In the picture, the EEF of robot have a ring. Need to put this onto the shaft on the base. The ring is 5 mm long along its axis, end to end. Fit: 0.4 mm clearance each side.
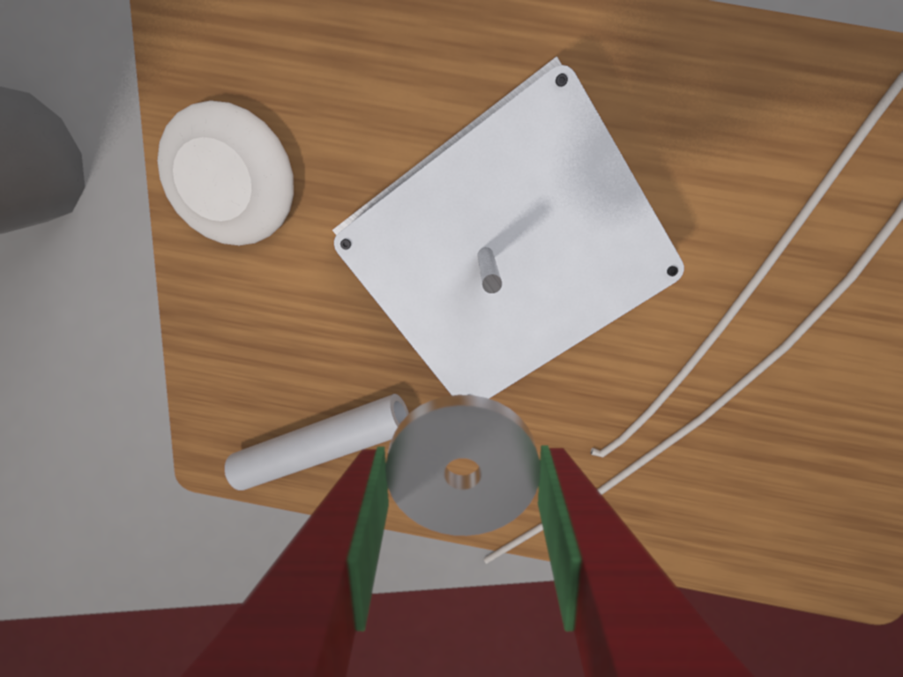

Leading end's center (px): [462, 460]
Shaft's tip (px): [492, 284]
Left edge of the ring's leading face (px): [389, 466]
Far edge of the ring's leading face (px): [470, 519]
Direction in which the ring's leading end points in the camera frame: [0.01, -0.36, 0.93]
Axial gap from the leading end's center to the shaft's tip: 77.1 mm
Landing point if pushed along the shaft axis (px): [461, 333]
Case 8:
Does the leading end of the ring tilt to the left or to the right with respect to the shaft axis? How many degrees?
0°
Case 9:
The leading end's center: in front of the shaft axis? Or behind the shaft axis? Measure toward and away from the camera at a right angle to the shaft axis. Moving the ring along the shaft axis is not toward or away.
Behind
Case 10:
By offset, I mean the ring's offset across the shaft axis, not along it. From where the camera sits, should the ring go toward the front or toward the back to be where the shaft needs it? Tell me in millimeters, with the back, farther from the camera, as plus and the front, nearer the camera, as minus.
-16.9 mm
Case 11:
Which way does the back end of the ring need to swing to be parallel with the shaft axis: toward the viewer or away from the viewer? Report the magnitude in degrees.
0°
